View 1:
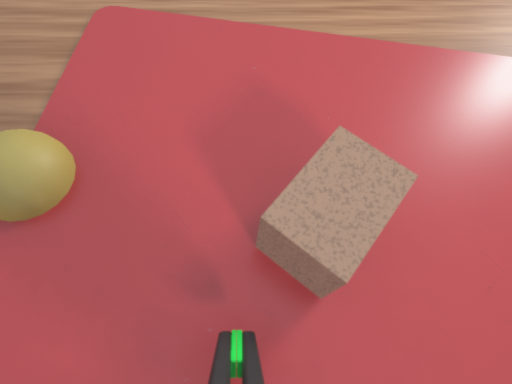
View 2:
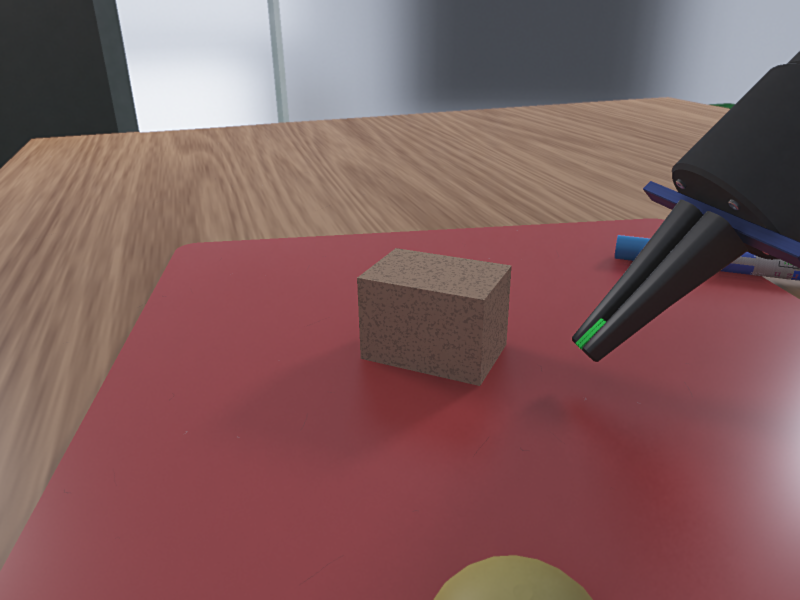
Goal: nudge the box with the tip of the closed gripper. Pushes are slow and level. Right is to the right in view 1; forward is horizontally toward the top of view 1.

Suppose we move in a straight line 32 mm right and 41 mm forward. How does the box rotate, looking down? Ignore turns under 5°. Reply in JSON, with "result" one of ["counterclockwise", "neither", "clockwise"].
{"result": "neither"}
